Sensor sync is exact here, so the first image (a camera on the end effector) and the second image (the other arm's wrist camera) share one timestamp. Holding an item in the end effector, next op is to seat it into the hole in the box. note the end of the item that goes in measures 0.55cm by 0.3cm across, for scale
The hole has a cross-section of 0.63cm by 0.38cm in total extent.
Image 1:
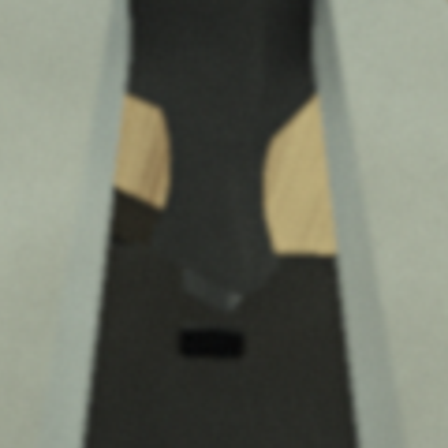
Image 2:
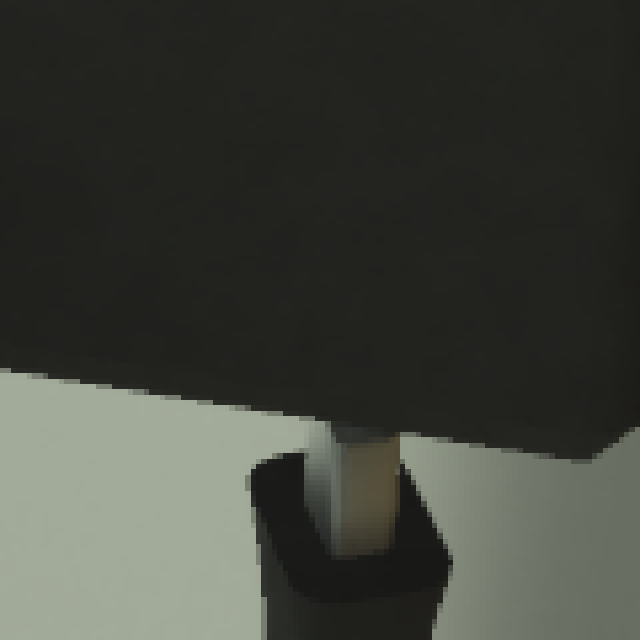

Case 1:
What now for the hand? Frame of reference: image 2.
Twist the item 32° counterclockwise, as seen from its tail end. Then push it straight in.
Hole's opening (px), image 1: (211,341)
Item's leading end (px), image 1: (212,292)
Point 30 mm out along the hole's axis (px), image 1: (210,80)
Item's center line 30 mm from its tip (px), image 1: (222,23)
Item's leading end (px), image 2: (354,410)
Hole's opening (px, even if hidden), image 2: (367,273)
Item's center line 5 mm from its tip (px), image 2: (348,520)
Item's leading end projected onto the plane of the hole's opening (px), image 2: (363,272)
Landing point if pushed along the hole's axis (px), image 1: (212,343)
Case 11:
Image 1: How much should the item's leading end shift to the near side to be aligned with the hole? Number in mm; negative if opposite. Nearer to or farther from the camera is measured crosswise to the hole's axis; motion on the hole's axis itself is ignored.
-0.2
